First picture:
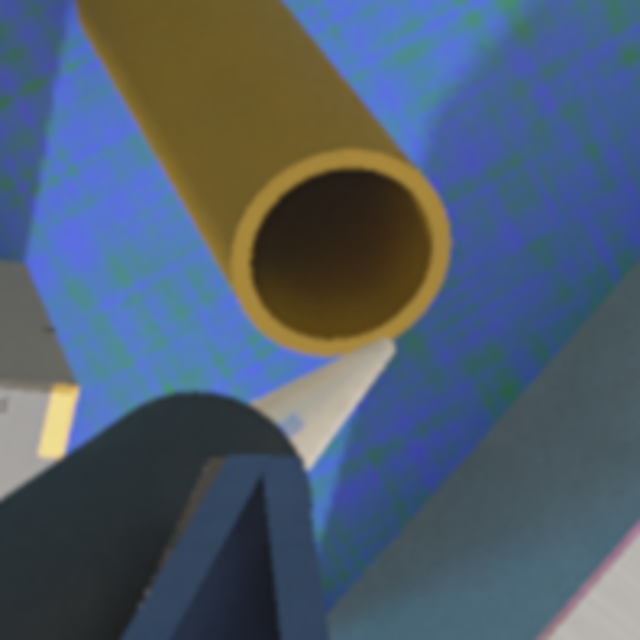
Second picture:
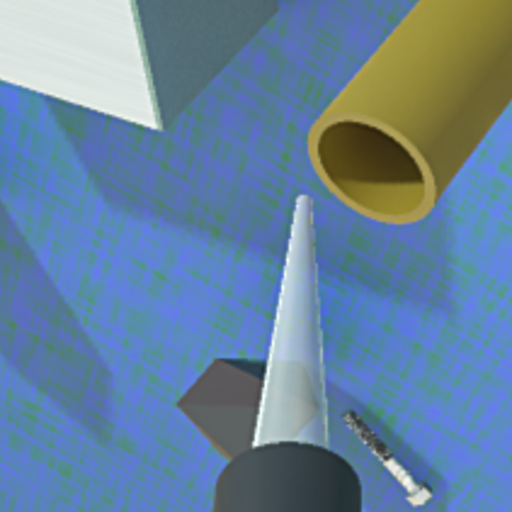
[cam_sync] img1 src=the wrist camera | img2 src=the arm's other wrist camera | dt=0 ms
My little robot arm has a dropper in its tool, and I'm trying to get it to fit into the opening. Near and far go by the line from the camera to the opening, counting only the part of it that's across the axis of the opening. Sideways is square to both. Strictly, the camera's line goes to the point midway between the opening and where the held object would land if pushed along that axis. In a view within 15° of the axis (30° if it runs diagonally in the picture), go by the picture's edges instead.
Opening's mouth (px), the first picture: x=342, y=254
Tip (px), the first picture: x=383, y=348
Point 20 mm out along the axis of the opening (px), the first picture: x=410, y=353
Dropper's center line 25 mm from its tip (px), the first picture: x=301, y=417
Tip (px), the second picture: x=304, y=200
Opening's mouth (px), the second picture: x=371, y=169
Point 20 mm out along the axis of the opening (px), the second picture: x=286, y=275
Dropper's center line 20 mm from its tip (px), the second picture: x=299, y=305
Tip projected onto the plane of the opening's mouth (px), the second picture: x=347, y=147
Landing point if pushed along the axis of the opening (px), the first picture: x=350, y=297
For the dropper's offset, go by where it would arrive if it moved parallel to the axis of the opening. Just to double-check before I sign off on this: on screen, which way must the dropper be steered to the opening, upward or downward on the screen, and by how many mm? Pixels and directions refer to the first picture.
Upward, 3.7 mm
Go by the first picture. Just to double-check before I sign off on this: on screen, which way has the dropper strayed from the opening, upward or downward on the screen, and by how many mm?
Downward, 3.7 mm
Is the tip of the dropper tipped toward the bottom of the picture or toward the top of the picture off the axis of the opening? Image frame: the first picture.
Down
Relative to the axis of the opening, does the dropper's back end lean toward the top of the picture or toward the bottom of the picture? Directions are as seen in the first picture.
Up
